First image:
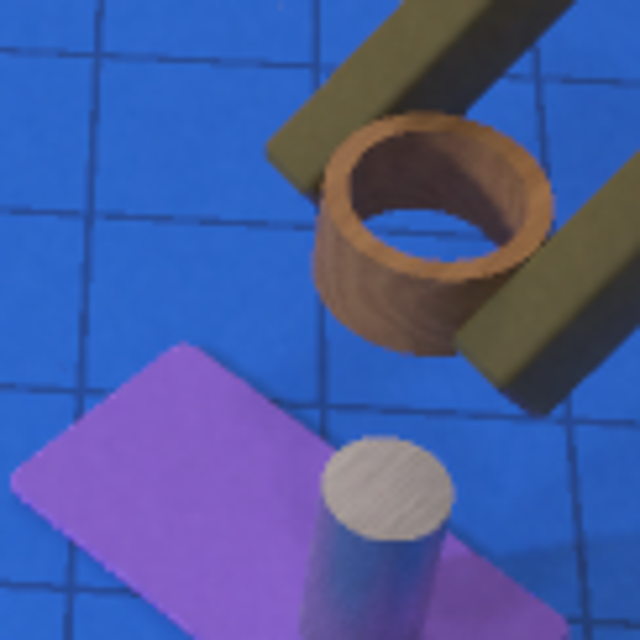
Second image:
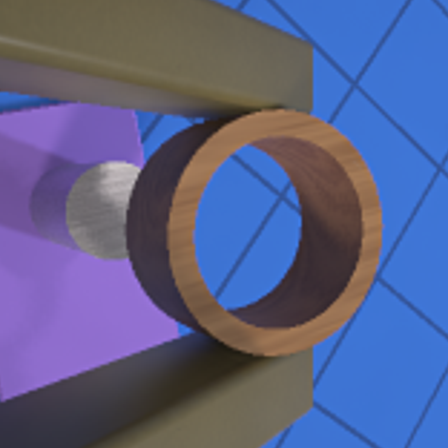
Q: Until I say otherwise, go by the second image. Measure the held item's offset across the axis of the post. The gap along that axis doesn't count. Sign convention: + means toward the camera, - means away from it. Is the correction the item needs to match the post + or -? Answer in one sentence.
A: The correction is +.
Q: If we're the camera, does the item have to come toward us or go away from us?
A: toward us
